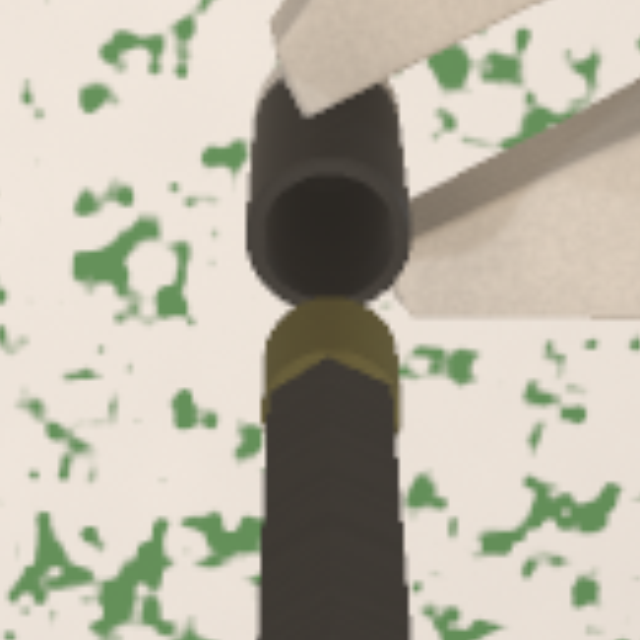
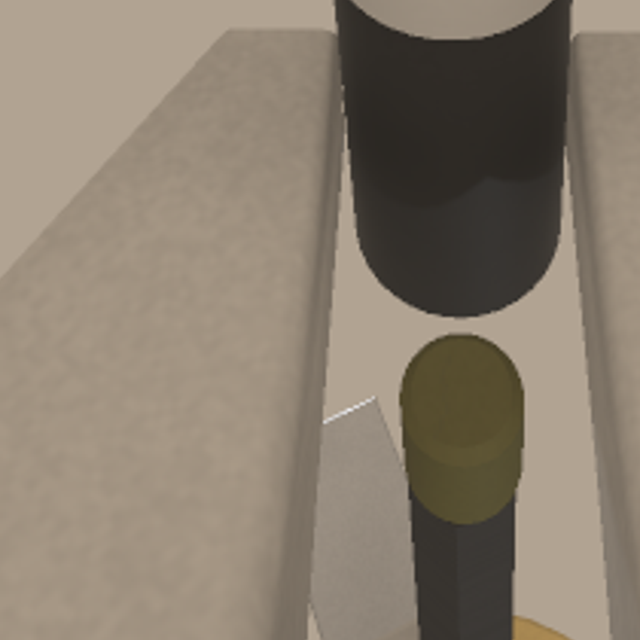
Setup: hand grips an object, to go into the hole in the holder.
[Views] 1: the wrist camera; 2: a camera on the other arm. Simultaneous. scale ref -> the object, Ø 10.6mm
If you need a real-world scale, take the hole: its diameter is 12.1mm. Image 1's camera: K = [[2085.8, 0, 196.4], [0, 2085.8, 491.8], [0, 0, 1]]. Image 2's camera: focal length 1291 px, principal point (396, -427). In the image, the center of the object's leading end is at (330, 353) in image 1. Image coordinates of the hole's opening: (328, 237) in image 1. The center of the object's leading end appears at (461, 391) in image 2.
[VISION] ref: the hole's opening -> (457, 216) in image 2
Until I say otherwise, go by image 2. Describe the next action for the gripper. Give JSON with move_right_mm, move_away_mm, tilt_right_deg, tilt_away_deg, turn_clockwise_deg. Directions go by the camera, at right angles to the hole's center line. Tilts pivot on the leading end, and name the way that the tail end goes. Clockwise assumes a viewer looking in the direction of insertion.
{"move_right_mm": 0.0, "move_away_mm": 0.0, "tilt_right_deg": 0, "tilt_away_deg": 0, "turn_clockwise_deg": 0}
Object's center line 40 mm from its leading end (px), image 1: (335, 616)
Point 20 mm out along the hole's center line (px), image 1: (330, 326)
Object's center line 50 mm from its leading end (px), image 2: (467, 634)
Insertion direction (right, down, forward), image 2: [-0.04, -0.85, -0.53]
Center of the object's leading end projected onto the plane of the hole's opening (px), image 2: (457, 216)
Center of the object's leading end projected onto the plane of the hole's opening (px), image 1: (328, 237)
